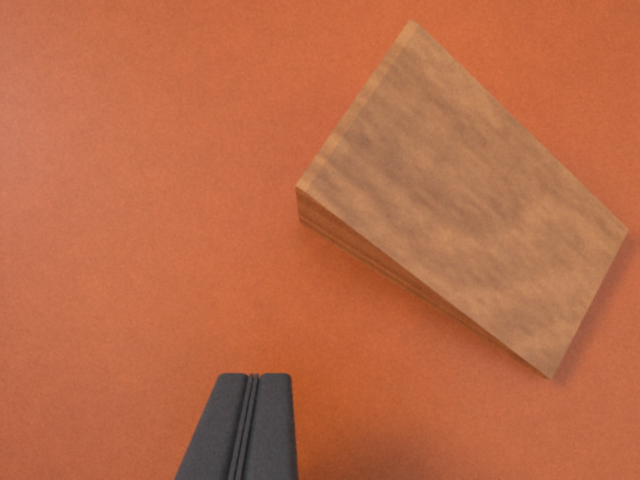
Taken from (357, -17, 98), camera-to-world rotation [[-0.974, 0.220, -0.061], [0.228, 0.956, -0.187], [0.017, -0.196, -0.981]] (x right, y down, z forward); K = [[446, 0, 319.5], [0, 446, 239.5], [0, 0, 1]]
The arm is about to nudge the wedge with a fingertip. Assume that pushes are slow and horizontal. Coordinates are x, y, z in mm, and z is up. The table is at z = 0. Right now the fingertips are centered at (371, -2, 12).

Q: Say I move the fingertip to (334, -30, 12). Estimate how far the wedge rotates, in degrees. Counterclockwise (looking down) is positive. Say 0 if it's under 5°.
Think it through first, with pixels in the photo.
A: The push goes from (257, 424) to (410, 235).
In the photo, it goes mostly up.
The center of mass is at (440, 196). Projected to the push's height, it's at (444, 192).
The push's line passes through the center of mass.
Pushing up, through the center of mass, slides it with almost no turn.
Answer: 0
